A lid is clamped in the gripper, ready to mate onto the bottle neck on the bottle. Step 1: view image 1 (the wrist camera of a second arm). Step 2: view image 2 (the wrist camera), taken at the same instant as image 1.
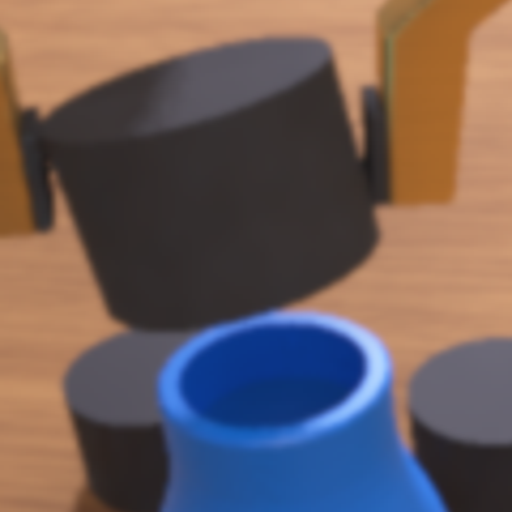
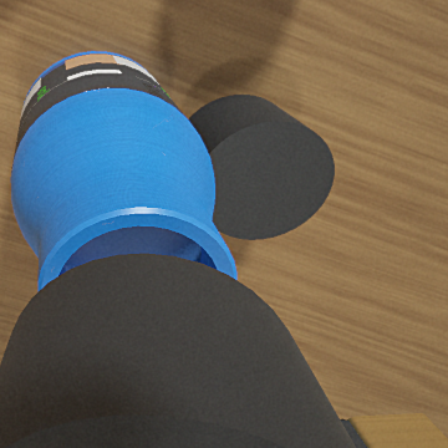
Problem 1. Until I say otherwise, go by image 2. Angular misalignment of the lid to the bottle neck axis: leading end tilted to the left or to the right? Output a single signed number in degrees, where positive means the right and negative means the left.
6
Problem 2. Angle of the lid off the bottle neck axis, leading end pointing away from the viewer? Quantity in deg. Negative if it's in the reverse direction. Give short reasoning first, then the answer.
If it were straight, the lid would be seen about 52° from end-on
It's seen about 41° from end-on
Its tail end leans 52 - 41 = 11° toward the viewer, so its leading end points away from the viewer
Answer: 11
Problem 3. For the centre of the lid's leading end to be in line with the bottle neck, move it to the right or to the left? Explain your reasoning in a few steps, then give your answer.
Leading end at (146, 383), bottle neck at (136, 294)
Gap along the axis ≈ 18.7 mm
Pushed straight on, it lands at (126, 294)
Its miss has a component of 9.8 px to the left
Scale that way ≈ 5.53 px/mm
Offset = 9.8 / 5.53 = 1.8 mm
Answer: right
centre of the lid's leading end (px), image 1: (244, 268)
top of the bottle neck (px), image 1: (273, 372)
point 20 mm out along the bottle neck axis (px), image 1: (255, 259)
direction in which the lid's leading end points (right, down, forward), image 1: [0.22, 0.83, 0.52]
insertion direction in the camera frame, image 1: [0.05, 0.77, 0.64]
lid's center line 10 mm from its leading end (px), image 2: (151, 443)
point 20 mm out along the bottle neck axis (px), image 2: (161, 392)
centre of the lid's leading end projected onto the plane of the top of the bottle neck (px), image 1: (261, 373)
